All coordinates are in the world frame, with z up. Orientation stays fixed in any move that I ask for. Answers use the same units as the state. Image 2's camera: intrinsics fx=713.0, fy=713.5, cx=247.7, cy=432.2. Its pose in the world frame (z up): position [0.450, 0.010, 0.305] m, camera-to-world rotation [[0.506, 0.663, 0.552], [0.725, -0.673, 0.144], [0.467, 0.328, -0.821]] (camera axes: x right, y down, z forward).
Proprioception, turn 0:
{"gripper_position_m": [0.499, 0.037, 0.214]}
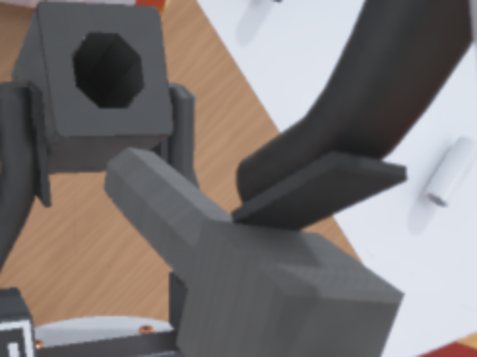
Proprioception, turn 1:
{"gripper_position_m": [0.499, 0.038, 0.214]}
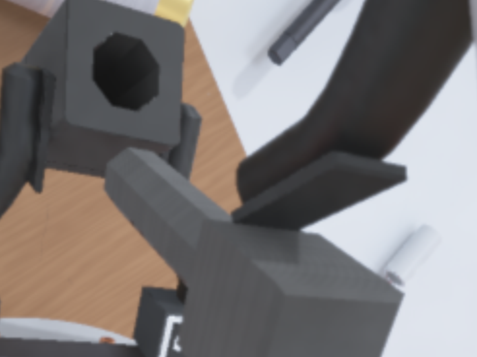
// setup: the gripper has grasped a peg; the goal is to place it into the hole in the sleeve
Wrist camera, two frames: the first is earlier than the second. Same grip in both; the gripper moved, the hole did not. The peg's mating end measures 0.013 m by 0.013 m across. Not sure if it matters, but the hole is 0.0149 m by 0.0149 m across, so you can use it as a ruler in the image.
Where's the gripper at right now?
[0.499, 0.038, 0.214]

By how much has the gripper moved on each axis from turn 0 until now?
[0.000, 0.001, 0.000]
